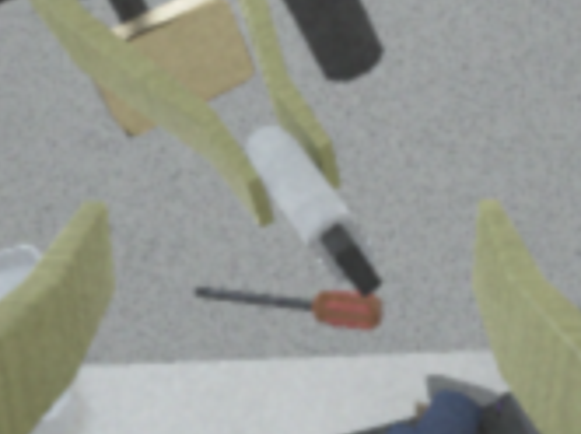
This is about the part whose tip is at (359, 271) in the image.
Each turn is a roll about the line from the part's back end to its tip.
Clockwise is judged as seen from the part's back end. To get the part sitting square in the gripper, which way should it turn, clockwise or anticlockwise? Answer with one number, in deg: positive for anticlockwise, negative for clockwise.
13
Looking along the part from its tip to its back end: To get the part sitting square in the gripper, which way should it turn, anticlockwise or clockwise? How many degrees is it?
clockwise, 13°
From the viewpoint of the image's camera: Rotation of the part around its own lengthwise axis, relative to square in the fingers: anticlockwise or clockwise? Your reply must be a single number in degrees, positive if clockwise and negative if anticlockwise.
-13
